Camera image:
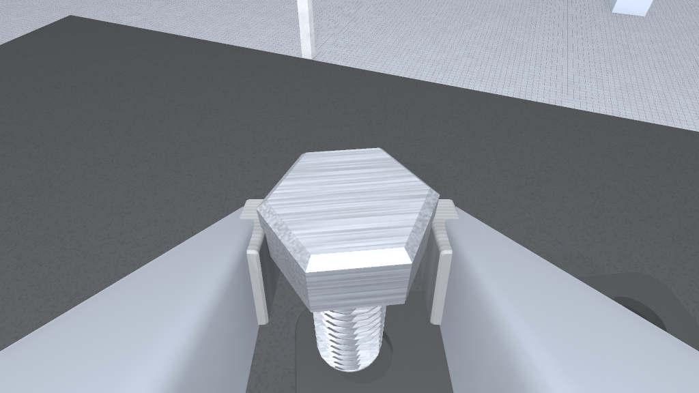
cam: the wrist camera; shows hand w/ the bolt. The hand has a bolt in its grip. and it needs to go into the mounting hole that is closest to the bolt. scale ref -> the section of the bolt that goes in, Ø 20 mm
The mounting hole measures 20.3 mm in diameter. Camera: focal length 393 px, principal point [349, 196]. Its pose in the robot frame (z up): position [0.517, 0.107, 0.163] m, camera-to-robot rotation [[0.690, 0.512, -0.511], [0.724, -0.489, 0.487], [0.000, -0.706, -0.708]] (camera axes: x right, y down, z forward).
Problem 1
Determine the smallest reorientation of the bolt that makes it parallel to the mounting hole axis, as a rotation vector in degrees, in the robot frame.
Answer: [0, 0, 0]

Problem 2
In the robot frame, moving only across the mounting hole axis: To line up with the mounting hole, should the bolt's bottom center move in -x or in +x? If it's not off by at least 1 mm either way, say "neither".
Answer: +x

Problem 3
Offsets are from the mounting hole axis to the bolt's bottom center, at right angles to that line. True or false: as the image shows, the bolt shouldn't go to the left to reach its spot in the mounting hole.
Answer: True

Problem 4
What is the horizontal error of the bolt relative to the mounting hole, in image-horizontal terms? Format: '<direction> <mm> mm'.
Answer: left 4.0 mm

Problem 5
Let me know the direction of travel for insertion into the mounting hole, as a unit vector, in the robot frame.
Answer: [0.00, 0.00, -1.00]

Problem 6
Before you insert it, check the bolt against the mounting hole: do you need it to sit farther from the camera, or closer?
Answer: Farther

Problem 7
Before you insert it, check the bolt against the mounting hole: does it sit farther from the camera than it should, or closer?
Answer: Closer

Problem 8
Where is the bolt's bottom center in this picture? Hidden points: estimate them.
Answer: [349, 340]

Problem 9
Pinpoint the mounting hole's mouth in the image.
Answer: [361, 350]

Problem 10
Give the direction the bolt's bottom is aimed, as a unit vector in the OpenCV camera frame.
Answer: [0.00, 0.71, 0.71]

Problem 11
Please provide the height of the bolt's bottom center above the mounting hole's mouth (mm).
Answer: 9.5

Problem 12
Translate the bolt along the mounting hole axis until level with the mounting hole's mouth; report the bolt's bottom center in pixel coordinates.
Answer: [349, 353]

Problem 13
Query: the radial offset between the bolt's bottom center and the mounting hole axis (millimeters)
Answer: 4.1
